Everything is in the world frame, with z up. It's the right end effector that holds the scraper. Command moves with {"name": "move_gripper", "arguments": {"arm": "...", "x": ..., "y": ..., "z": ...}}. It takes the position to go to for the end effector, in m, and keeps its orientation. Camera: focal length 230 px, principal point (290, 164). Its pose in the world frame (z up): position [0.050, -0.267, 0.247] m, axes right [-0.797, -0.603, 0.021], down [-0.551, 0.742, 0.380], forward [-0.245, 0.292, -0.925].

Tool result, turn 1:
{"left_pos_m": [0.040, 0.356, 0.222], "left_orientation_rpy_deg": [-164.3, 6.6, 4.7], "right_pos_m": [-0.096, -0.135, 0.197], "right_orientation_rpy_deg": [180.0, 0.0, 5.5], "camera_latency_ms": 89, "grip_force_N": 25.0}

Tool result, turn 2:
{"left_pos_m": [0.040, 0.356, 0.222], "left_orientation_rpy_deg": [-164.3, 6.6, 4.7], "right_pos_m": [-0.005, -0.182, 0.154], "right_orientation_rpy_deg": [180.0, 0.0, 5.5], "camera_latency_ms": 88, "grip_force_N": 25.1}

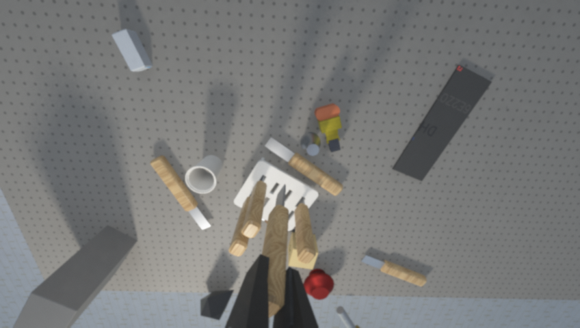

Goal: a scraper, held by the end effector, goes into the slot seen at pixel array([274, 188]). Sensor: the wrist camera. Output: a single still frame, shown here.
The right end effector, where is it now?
[-0.005, -0.182, 0.154]
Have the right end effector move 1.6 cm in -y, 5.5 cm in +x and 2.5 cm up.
{"name": "move_gripper", "arguments": {"arm": "right", "x": 0.050, "y": -0.198, "z": 0.179}}
